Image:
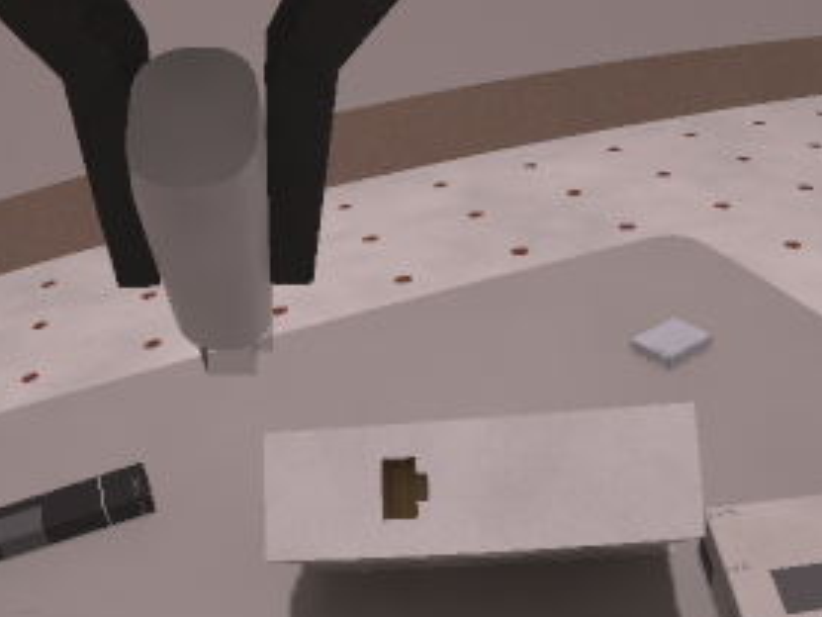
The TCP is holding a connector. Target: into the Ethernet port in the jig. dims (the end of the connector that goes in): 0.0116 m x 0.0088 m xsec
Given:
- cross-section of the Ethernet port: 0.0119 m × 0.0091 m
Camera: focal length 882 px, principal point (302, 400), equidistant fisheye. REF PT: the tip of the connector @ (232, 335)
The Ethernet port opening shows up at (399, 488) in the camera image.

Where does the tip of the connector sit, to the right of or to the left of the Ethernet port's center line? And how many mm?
Left, 13.6 mm
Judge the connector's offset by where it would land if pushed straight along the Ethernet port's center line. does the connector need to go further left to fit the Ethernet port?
no
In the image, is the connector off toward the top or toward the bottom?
Top
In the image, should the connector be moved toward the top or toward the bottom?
Bottom
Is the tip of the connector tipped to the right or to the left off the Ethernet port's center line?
Left
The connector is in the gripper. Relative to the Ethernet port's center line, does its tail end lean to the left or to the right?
Right
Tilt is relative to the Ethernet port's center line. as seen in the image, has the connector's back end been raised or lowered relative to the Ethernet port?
it's been raised.
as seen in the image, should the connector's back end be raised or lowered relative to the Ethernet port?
it should be lowered.
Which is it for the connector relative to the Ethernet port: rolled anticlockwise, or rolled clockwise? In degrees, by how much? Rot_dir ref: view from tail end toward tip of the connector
0°
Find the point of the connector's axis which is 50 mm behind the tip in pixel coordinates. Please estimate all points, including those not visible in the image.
(194, 125)
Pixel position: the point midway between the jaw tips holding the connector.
(217, 253)
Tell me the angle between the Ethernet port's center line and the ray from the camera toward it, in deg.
10°
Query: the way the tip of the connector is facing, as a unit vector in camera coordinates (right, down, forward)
[-0.01, 0.28, 0.96]
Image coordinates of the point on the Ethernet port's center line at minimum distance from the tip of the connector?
(332, 442)
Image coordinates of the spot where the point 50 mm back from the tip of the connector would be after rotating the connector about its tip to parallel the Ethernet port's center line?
(45, 180)
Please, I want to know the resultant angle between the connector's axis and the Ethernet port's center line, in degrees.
15°
